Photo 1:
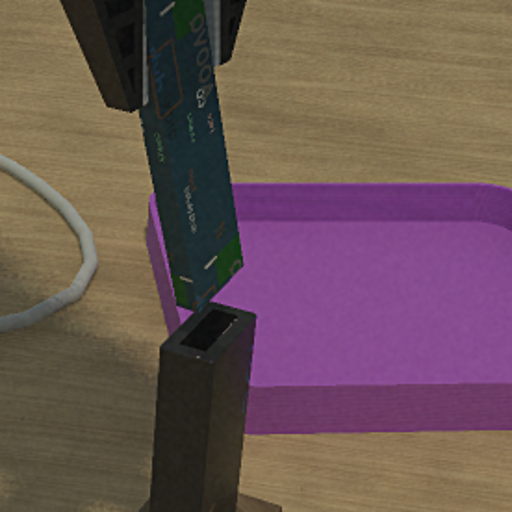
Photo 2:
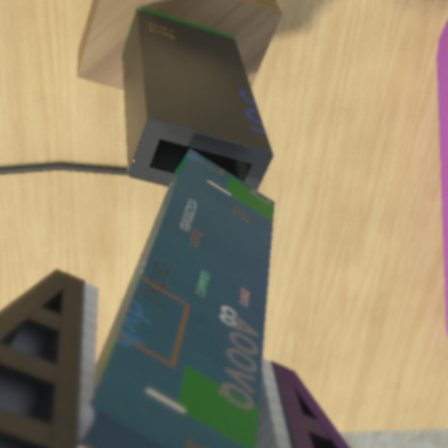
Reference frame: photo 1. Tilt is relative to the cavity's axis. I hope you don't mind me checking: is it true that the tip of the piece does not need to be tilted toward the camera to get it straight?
No
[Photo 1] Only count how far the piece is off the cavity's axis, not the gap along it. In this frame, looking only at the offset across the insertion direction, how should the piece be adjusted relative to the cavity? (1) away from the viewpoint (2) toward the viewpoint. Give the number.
2
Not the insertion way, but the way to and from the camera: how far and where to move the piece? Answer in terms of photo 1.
4.0 mm closer to the camera
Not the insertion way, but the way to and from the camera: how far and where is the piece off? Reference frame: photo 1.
4.0 mm too far from the camera
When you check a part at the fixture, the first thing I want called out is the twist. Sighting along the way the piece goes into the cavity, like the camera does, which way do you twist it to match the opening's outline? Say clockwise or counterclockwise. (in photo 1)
counterclockwise
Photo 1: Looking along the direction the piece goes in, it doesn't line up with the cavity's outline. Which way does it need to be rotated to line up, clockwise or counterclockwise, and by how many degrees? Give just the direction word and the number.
counterclockwise 11
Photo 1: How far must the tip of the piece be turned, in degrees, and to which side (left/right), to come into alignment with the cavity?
12 degrees, left
